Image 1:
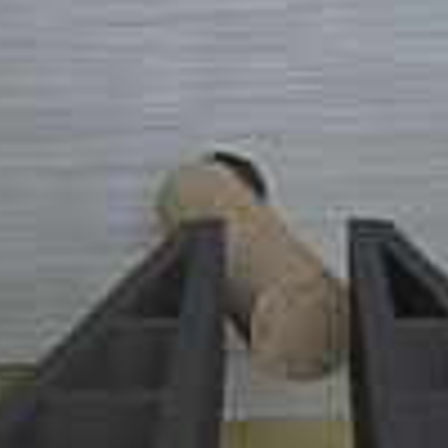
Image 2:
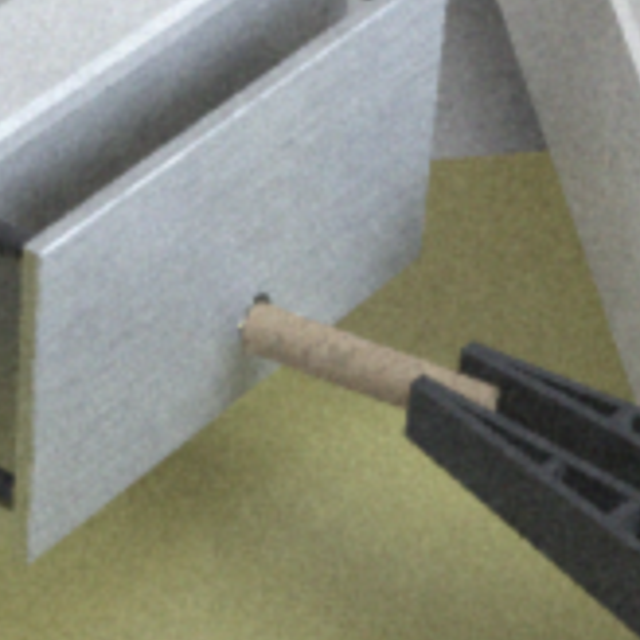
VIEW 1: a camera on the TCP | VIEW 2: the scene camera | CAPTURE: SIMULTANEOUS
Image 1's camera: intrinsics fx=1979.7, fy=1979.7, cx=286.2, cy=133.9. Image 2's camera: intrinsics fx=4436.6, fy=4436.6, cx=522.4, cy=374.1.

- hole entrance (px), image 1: [221, 197]
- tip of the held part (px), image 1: [201, 203]
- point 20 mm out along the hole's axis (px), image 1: [234, 261]
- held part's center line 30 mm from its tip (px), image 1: [281, 299]
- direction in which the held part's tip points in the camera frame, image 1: [-0.23, -0.19, 0.96]
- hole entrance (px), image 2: [254, 316]
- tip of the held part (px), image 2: [254, 326]
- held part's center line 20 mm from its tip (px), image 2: [378, 372]
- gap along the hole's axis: 1.2 mm
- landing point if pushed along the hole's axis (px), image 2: [247, 322]
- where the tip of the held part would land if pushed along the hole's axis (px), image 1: [200, 199]
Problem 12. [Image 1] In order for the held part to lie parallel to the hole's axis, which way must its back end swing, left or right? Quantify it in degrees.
left, 8°
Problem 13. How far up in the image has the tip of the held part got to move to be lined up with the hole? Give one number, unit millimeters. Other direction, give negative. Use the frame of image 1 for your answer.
0.1
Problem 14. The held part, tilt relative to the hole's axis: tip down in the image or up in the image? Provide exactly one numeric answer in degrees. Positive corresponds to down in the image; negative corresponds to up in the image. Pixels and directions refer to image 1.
1
